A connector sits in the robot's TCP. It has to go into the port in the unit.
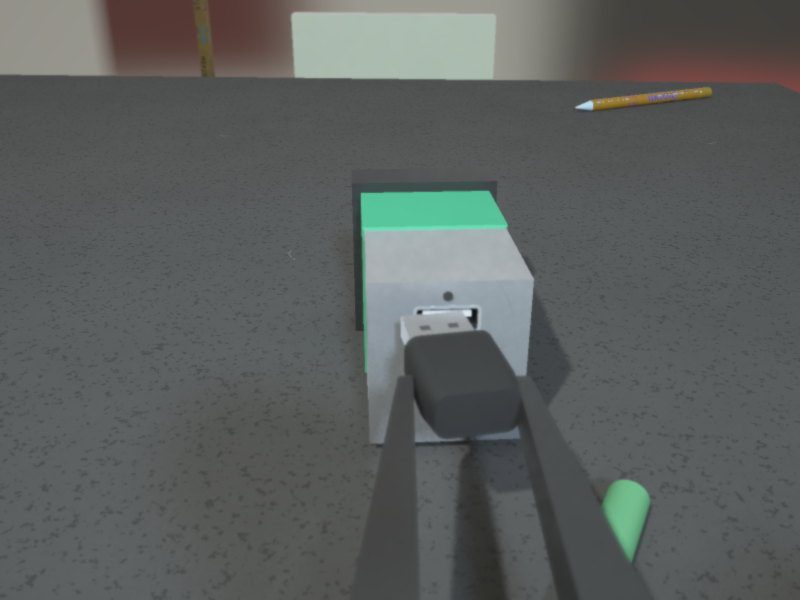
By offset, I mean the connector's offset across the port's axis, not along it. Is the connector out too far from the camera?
No
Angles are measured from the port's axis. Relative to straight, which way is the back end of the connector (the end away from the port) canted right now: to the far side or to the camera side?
Far side
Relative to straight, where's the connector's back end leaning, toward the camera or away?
It's leaning away from the camera.
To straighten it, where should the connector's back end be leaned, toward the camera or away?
It should be leaned toward the camera.
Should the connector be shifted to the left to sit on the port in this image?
No
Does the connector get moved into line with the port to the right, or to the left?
right
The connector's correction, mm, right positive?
3.1 mm
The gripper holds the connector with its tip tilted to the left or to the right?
The tip is tilted to the left.
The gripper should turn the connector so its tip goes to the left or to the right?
So the tip goes to the right.
